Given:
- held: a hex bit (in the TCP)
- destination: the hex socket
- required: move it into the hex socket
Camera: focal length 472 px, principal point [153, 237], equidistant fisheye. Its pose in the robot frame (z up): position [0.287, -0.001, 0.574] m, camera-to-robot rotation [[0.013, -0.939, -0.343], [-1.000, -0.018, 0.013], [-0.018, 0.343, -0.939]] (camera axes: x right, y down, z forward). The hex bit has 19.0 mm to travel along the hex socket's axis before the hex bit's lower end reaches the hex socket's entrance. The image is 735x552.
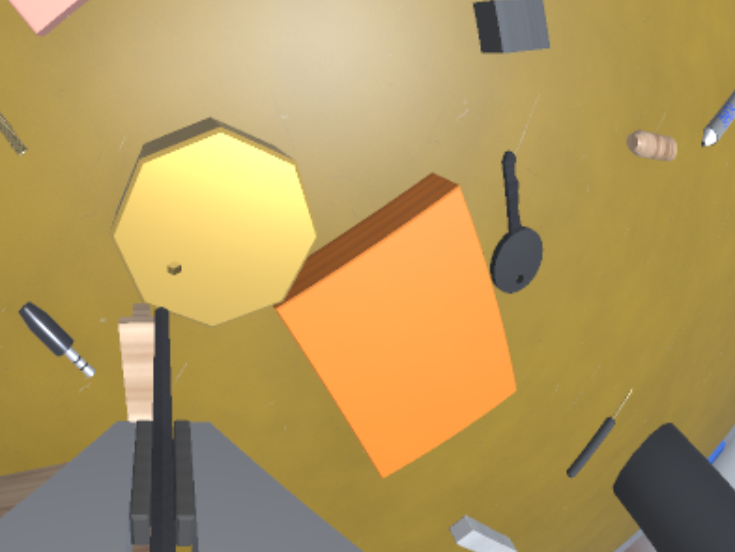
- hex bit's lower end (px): [161, 313]
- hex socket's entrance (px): [174, 268]
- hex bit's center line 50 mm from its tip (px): [162, 488]
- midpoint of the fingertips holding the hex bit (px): [163, 434]
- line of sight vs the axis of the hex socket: 24°
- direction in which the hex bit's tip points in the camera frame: [0.01, -0.35, 0.94]
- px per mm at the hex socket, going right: 3.9
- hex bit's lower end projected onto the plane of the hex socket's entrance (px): [161, 277]
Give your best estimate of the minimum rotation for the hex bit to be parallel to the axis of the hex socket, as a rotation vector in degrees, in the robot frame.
[0, 0, 0]
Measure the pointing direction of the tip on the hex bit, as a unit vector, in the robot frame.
[0.01, 0.01, -1.00]
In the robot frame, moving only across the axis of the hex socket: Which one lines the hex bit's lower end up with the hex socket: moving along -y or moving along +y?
-y
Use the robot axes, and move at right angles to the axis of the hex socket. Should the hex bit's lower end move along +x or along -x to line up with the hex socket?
+x
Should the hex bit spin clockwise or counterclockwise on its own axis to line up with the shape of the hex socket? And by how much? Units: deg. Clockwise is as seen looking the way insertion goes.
Hard to tell from this view: somewhere between 21° clockwise and 14° counterclockwise. I'd look again from closer, or from another side.
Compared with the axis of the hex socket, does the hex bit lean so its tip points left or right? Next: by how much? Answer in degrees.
0°
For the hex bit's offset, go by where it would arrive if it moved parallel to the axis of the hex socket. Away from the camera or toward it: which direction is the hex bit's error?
Away from the camera.
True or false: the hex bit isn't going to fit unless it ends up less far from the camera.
True
